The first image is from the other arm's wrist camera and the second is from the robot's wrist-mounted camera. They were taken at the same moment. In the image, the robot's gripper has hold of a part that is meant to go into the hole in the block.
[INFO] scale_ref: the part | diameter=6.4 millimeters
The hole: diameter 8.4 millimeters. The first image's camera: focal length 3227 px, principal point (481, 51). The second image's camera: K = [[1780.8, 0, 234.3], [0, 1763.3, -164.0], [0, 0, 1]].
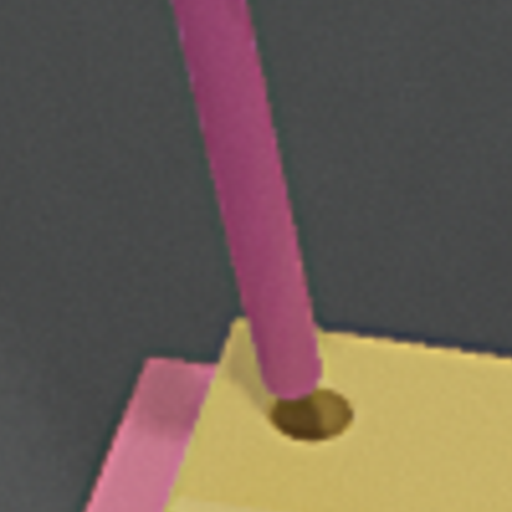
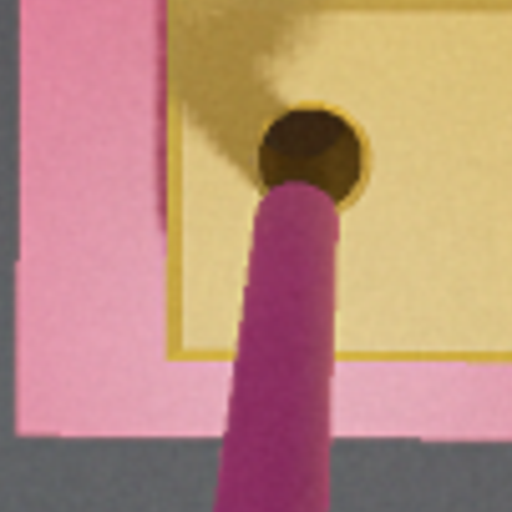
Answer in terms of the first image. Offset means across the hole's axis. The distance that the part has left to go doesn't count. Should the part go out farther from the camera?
Yes
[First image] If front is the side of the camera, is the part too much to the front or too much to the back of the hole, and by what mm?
Too much to the front, 2.5 mm.
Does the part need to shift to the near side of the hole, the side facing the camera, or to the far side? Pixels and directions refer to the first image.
far
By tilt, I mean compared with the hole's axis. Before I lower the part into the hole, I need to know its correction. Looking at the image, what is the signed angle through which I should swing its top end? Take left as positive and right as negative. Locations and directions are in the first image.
-7°
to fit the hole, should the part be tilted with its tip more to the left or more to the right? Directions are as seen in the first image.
left
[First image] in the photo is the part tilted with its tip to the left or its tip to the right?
right
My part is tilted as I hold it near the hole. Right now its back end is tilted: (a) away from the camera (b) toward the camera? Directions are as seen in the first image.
b
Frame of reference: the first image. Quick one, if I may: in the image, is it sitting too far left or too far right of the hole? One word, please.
left
